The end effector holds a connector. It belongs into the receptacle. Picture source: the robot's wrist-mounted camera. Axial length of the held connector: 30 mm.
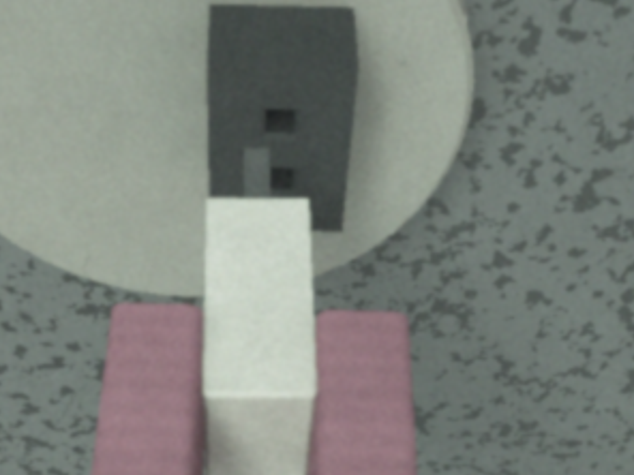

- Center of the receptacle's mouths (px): [279, 153]
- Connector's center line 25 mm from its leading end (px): [257, 399]
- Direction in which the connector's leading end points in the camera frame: [-0.02, -0.83, 0.56]
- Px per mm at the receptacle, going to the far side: 7.1
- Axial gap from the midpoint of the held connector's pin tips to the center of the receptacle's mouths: 10 mm
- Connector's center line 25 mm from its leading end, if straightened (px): [254, 384]
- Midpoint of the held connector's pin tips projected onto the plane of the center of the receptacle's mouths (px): [256, 119]

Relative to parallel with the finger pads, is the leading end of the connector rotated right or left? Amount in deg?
Left, 2 degrees

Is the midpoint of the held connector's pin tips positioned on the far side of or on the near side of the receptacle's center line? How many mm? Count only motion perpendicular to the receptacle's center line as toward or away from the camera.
Near side, 5 mm

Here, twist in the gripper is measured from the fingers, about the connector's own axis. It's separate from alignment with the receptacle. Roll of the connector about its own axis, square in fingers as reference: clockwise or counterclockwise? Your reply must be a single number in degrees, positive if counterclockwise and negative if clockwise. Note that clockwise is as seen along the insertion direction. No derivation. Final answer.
0

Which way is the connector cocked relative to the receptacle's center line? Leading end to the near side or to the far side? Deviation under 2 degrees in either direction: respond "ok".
Near side
